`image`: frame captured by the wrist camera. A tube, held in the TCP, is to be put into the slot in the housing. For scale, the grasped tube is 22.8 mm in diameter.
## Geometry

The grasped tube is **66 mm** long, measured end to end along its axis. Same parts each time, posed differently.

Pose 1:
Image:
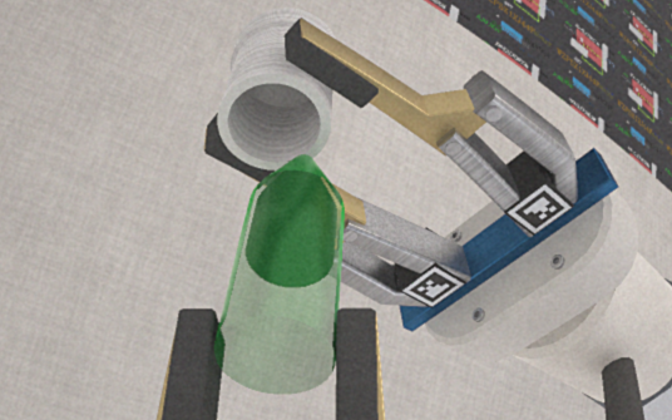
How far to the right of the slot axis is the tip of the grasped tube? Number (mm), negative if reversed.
9

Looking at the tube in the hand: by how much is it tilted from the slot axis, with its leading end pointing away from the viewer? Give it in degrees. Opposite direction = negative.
1

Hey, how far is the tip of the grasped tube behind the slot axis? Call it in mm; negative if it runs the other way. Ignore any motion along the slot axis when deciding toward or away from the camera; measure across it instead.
11
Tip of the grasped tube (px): (303, 163)
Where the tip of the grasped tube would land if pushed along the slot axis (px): (303, 162)

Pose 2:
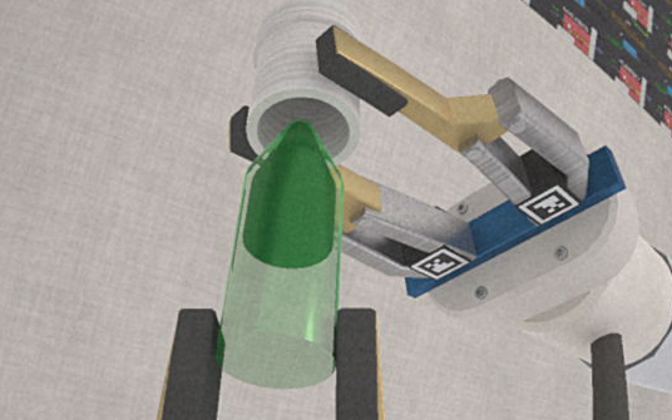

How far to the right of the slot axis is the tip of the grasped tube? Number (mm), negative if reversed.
-1

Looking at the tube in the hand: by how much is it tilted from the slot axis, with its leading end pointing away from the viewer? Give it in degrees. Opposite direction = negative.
0

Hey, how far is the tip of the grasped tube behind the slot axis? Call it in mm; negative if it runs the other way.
-2
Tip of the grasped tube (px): (300, 126)
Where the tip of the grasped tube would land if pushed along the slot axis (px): (300, 125)

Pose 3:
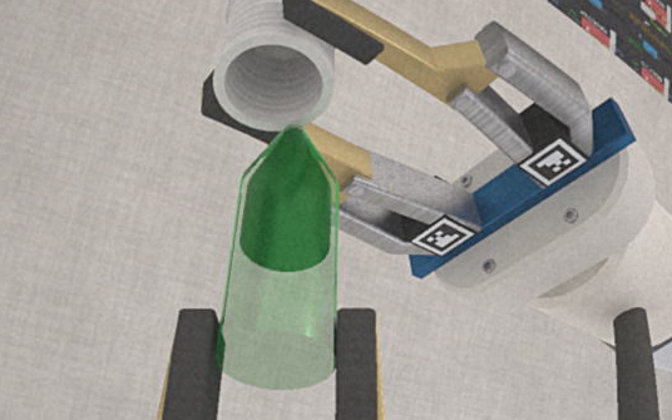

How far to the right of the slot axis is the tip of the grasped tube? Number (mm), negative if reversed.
6

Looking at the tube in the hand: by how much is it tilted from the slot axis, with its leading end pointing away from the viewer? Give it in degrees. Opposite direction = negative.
0

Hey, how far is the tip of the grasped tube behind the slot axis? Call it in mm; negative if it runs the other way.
14
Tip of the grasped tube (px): (294, 132)
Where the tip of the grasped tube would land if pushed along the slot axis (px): (294, 132)

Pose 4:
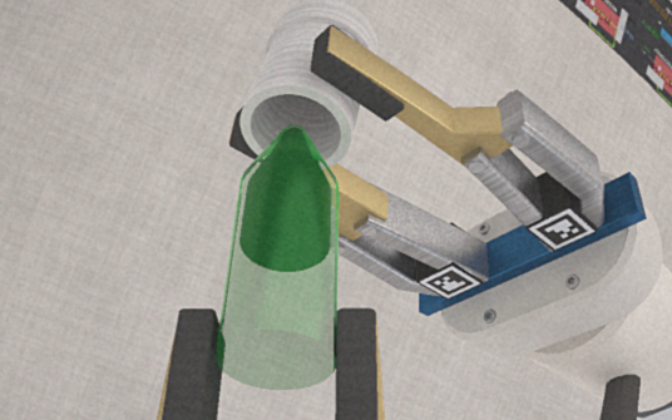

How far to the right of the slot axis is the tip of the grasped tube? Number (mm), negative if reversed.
0

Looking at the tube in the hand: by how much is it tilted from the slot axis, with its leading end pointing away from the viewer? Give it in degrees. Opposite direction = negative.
3

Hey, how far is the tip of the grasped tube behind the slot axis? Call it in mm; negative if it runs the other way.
0
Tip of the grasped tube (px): (294, 132)
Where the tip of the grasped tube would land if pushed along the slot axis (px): (294, 131)

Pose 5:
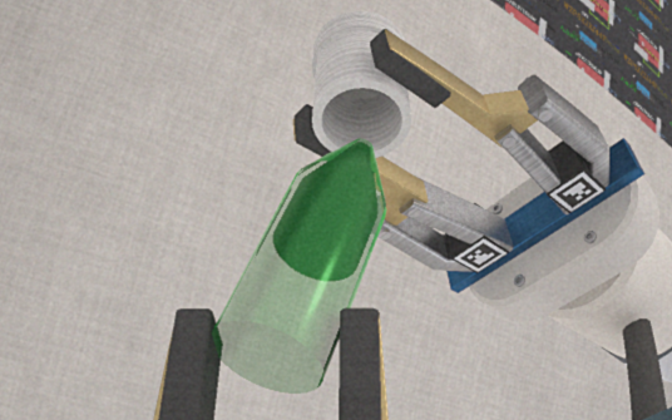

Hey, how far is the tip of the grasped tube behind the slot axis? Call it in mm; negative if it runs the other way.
-9
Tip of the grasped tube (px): (362, 147)
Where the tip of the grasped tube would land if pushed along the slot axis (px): (361, 94)

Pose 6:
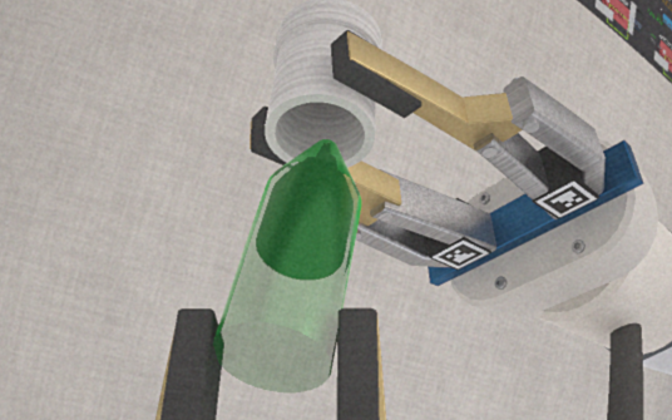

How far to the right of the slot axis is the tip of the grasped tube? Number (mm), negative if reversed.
2

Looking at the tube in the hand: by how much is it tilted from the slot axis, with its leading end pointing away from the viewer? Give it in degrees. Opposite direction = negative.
9

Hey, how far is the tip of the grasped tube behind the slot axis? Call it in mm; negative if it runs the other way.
0
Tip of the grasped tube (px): (326, 148)
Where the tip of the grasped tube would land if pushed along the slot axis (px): (327, 135)

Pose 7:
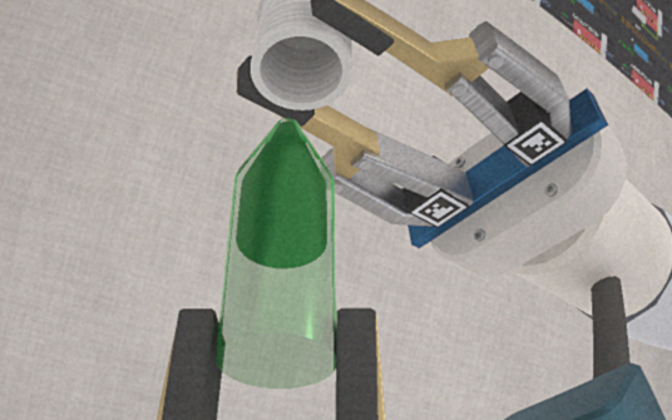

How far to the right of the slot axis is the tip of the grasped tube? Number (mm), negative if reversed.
-2

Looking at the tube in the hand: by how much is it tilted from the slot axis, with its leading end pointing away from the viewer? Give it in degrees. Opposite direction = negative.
-2

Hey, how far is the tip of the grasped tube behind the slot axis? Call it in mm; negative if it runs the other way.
-2
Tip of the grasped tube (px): (287, 126)
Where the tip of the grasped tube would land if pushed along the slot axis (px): (293, 64)

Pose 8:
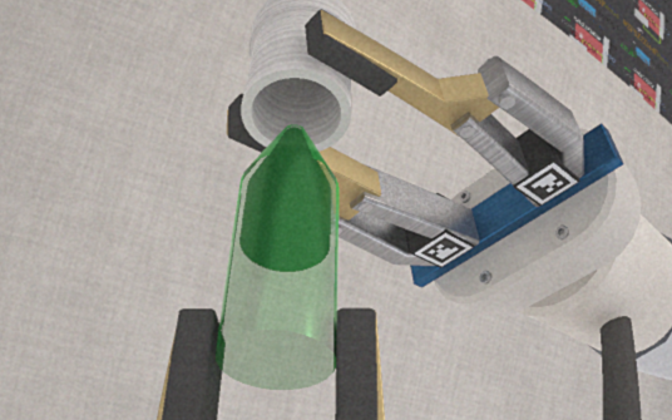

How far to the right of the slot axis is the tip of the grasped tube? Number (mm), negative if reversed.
0

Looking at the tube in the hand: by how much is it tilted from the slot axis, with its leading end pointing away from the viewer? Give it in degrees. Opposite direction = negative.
0

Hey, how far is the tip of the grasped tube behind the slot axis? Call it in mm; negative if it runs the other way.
0
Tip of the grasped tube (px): (294, 132)
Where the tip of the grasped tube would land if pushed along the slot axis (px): (296, 114)
